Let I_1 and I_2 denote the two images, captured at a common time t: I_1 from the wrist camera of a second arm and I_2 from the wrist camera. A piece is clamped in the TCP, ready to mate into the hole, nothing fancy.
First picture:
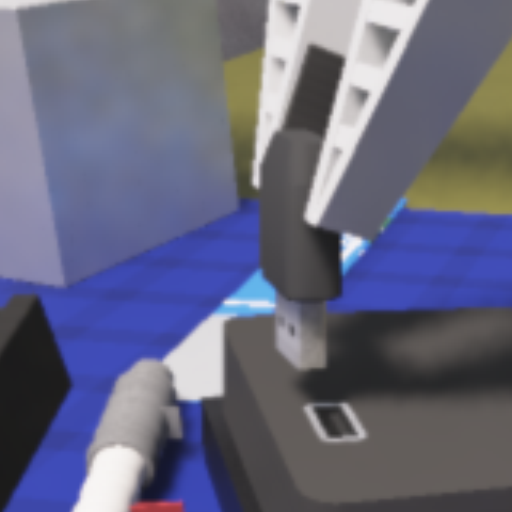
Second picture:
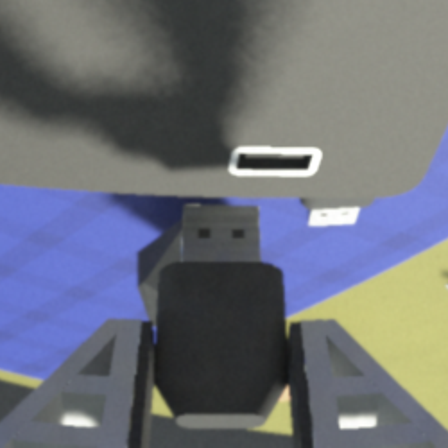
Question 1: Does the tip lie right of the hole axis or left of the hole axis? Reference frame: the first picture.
left
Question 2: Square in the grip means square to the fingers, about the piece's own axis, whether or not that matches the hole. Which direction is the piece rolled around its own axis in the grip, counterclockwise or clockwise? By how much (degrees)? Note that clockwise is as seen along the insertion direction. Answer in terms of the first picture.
0 degrees
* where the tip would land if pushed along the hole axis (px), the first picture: (299, 401)
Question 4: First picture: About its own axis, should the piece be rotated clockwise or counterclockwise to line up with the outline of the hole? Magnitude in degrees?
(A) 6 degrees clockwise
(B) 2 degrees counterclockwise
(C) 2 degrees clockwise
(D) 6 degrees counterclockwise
A
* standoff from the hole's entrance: 8 mm
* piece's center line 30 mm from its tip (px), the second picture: (221, 383)
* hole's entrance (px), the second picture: (274, 161)
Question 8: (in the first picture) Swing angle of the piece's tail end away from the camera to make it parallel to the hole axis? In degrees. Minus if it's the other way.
-3
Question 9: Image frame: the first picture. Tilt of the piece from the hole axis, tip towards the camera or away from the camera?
towards
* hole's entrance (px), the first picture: (334, 421)
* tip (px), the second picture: (221, 211)
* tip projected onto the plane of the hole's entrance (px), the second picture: (219, 174)
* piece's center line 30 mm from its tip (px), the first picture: (300, 174)
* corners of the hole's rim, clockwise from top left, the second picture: (239, 151), (314, 153), (308, 171), (235, 170)
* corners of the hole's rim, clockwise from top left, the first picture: (310, 407), (341, 405), (359, 436), (328, 438)
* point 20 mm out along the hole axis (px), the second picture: (287, 265)
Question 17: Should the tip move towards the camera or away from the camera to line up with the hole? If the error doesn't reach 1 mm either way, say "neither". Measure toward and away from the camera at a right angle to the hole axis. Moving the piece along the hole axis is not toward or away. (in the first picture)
towards
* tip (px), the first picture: (300, 358)
